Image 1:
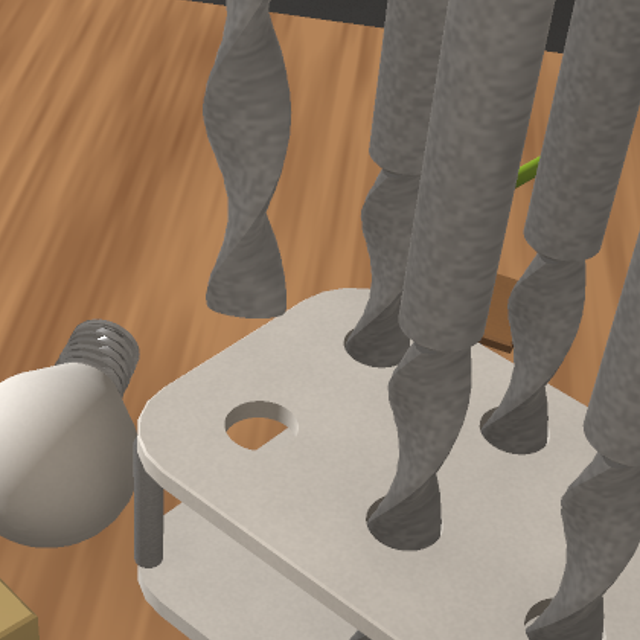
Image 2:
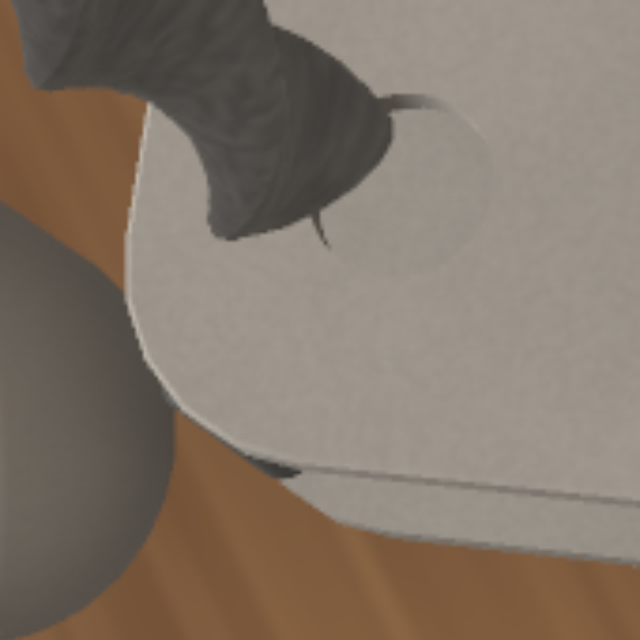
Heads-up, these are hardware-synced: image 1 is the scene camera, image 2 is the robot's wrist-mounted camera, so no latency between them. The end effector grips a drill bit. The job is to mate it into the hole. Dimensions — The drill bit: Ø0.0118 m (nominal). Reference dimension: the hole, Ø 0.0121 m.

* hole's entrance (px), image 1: (261, 425)
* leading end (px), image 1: (246, 307)
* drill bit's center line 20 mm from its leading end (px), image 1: (246, 187)
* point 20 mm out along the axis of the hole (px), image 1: (269, 330)
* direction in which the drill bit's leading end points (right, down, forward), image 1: [-0.07, 0.79, 0.61]
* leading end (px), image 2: (301, 172)
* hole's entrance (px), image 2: (399, 185)
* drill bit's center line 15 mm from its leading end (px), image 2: (222, 98)
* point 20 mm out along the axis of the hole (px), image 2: (340, 106)
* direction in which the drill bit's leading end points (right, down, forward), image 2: [0.45, 0.08, 0.89]
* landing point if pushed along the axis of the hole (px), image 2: (388, 273)
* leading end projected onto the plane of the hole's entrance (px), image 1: (237, 443)
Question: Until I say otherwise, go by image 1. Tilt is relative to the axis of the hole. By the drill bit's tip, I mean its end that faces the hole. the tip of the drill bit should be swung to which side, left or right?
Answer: left
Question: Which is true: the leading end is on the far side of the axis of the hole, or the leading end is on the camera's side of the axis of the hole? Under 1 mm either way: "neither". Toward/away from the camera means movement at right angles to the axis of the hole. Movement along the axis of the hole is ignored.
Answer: camera's side
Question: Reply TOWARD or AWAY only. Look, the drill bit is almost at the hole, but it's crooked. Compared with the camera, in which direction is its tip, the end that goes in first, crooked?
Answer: TOWARD
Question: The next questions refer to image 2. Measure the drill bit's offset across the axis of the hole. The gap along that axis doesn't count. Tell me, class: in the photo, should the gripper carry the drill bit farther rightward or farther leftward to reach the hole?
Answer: It should carry it farther rightward.
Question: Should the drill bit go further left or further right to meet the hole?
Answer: right
